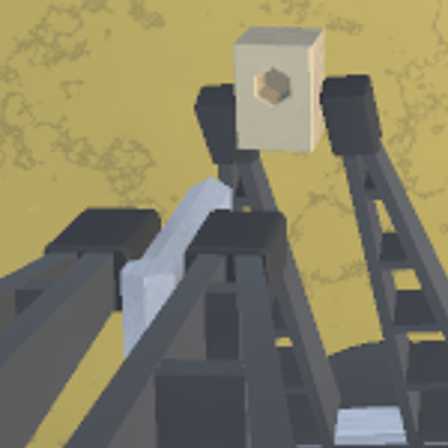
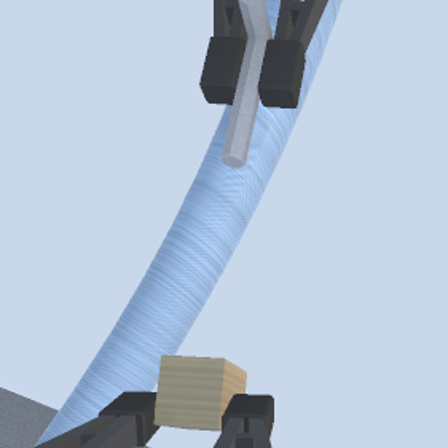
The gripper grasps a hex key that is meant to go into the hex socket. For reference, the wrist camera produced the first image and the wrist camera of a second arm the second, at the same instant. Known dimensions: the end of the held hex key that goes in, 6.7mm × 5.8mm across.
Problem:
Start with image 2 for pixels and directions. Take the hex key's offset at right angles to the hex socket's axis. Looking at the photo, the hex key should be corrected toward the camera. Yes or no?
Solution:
No
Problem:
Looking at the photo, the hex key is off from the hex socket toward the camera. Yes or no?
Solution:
Yes
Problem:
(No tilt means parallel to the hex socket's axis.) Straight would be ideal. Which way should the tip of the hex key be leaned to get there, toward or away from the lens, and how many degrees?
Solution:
Away from the lens, 4°
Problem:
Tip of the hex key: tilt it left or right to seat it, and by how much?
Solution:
Right by 6°
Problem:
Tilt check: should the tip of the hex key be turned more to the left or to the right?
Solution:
right
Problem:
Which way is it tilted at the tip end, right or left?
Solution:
left
